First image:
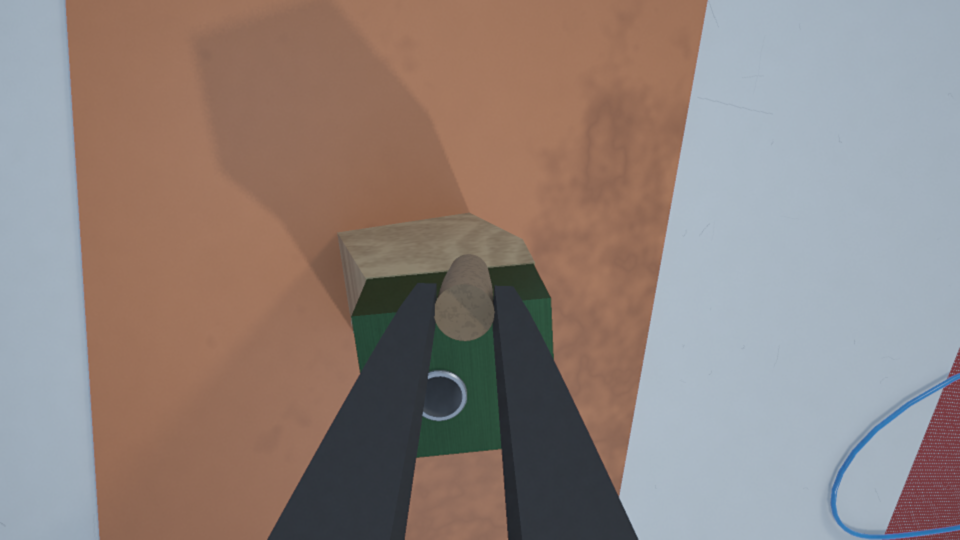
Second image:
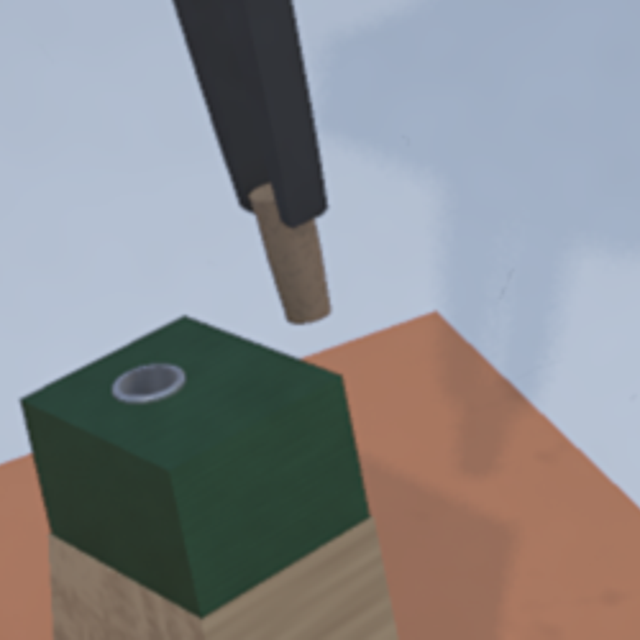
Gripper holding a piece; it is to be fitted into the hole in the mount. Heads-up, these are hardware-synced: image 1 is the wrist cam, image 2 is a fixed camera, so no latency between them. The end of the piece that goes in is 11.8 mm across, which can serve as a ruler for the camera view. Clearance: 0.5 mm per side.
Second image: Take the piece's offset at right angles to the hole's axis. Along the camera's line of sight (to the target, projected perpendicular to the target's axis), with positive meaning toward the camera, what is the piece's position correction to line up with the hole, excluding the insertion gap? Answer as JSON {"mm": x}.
{"mm": 10.7}
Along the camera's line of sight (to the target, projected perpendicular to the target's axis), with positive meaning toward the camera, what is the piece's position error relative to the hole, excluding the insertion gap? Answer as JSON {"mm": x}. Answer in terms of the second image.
{"mm": -10.7}
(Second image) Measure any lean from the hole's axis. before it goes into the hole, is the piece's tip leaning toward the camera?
yes
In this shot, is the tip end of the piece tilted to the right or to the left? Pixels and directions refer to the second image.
It's tilted to the right.
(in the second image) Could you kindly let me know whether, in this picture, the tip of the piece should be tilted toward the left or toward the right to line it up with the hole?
The tip should be tilted toward the left.
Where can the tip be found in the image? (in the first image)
(468, 272)
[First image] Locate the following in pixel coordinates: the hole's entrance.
(439, 397)
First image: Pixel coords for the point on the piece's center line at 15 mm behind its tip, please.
(466, 292)
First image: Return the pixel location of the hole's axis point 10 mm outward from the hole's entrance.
(439, 416)
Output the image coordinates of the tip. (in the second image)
(309, 315)
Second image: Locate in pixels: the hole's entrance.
(148, 381)
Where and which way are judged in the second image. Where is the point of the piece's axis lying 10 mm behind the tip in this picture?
(298, 271)
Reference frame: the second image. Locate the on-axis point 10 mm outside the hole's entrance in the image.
(138, 337)
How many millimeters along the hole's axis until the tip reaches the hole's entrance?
2.4 mm
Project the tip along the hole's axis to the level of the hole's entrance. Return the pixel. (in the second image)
(311, 325)
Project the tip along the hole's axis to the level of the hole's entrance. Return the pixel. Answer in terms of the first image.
(468, 270)
